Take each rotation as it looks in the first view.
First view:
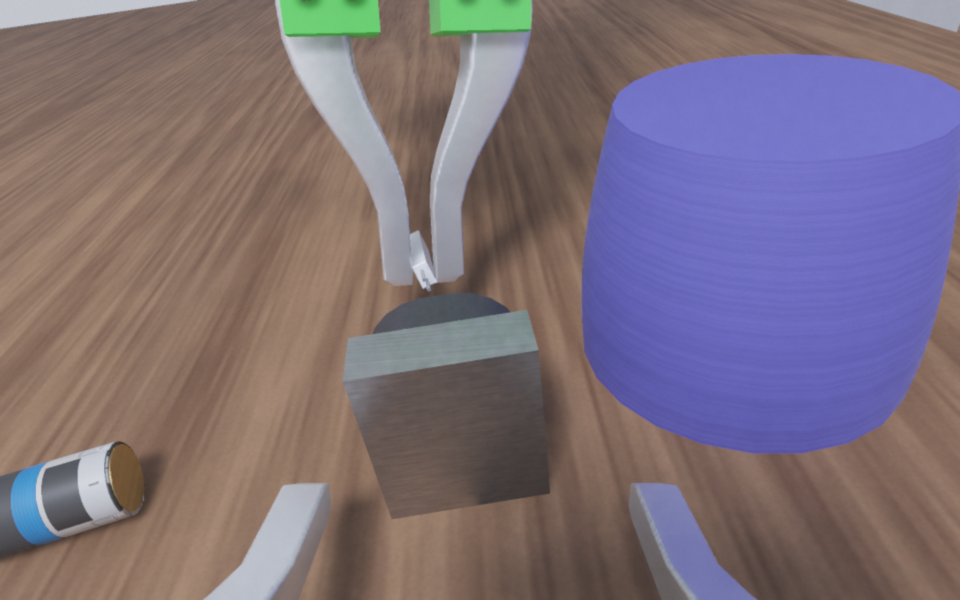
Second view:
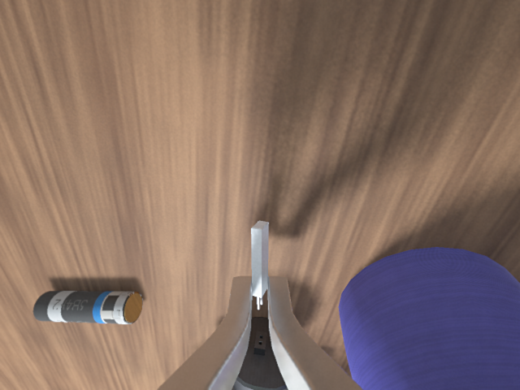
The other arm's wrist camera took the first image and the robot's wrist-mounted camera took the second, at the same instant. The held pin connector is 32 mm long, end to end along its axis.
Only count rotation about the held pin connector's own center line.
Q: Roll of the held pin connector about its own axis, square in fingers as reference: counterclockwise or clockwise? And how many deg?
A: counterclockwise, 22°

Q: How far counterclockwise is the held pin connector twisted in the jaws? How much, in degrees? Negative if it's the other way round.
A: 22
